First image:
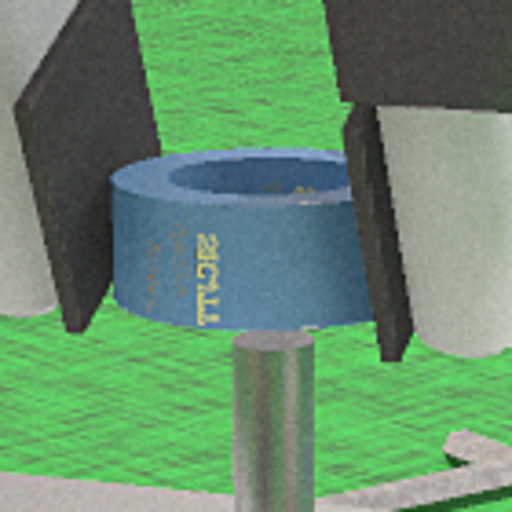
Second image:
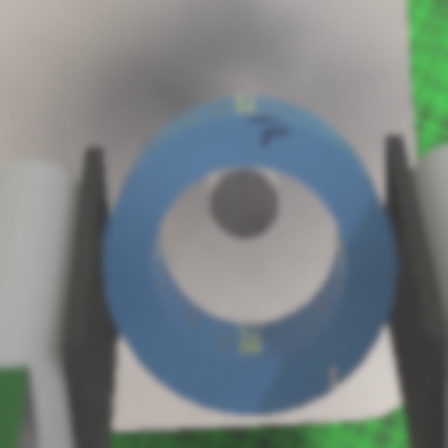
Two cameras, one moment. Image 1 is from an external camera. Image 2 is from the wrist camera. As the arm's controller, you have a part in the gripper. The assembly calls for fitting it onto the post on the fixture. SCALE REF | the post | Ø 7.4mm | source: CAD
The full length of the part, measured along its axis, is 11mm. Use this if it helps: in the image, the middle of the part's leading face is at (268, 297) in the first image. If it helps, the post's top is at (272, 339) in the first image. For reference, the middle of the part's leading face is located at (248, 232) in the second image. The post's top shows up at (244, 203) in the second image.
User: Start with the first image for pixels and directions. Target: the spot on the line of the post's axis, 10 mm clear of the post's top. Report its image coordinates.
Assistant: (271, 231)
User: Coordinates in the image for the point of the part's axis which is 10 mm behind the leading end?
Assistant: (267, 186)
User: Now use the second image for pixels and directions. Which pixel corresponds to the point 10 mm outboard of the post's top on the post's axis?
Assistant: (246, 233)
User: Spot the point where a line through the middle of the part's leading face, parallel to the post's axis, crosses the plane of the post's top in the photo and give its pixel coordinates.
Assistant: (247, 219)
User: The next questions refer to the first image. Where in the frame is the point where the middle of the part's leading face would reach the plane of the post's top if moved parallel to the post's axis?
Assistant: (269, 344)
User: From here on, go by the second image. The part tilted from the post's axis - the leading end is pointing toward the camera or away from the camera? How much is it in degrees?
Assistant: away, 2°
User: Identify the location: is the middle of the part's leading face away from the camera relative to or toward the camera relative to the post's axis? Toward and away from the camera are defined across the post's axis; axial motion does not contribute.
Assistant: away
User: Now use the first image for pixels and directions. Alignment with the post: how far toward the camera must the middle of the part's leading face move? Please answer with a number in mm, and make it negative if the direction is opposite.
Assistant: -1.6
